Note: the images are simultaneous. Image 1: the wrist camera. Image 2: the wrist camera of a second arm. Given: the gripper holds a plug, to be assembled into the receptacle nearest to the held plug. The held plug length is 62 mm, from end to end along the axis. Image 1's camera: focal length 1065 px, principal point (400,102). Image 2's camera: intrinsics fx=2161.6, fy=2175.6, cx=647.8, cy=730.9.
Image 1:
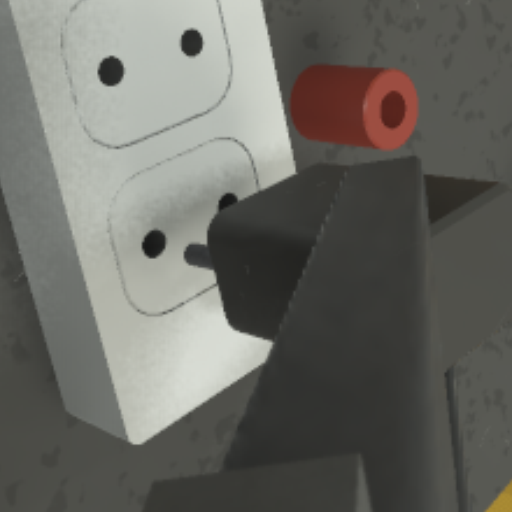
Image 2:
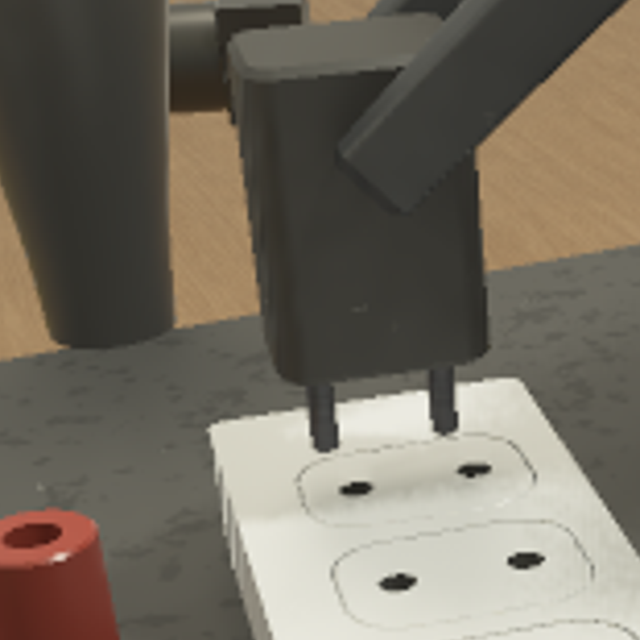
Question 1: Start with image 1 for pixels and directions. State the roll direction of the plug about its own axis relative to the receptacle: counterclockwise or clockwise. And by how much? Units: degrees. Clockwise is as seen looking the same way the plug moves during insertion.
0.5° clockwise

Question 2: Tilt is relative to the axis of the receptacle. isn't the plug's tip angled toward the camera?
no

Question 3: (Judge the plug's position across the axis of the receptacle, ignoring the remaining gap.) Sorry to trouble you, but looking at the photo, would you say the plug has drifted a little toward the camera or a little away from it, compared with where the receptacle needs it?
away

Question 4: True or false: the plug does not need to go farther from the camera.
True

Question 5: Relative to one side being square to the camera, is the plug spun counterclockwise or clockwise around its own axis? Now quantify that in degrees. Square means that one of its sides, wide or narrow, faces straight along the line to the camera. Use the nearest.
31.6° counterclockwise

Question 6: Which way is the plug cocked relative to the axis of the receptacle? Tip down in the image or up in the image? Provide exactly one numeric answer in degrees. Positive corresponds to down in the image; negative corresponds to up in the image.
1.4

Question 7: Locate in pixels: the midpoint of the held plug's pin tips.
(229,234)

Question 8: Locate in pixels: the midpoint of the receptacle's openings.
(192,224)

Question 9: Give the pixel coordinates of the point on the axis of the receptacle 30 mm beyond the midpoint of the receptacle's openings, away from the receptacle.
(295,248)

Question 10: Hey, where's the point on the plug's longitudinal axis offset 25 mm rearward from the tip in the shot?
(314,250)

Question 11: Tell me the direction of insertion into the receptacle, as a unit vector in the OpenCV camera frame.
[-0.75, -0.07, 0.66]

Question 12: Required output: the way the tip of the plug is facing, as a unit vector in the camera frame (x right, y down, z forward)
[-0.73, -0.04, 0.68]

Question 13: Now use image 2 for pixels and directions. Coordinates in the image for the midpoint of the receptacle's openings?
(415,479)

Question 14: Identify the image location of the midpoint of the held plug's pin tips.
(386,439)

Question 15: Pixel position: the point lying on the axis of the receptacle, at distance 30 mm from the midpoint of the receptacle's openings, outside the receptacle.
(395,296)

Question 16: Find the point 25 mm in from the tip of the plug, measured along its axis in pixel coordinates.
(370,287)

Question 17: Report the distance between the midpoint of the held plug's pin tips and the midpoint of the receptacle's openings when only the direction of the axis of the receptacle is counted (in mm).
6

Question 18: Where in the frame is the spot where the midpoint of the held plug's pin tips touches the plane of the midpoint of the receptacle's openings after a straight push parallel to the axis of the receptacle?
(390,476)

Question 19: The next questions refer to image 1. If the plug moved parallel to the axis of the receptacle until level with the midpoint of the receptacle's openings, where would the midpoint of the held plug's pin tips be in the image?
(209,229)

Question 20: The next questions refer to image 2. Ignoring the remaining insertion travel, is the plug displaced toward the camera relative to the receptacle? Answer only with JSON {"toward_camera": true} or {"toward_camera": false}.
{"toward_camera": false}
